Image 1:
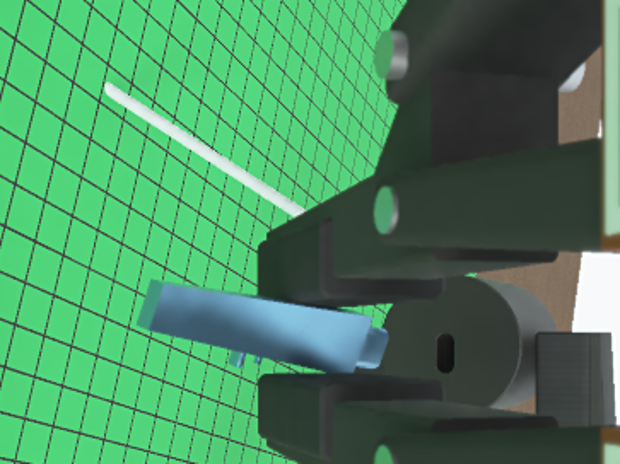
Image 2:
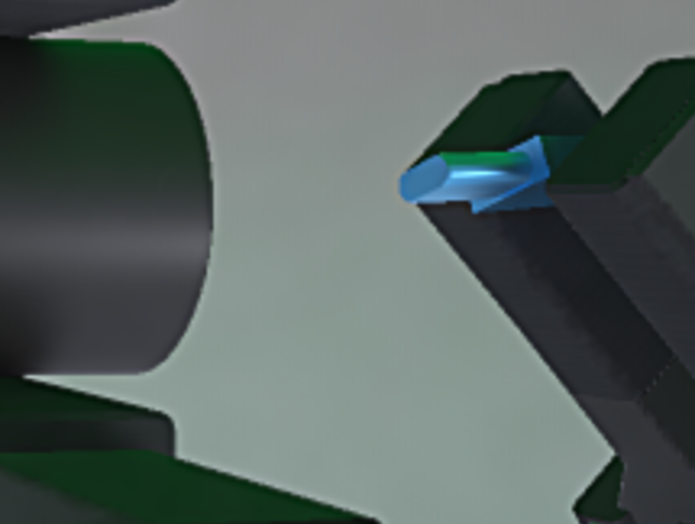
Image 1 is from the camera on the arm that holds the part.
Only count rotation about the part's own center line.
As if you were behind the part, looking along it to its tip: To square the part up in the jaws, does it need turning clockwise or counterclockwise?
Counterclockwise
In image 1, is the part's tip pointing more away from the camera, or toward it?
Away
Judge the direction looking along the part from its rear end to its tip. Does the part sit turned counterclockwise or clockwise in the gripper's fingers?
Clockwise
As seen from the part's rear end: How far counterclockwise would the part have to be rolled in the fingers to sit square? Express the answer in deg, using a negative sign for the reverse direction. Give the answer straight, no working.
19
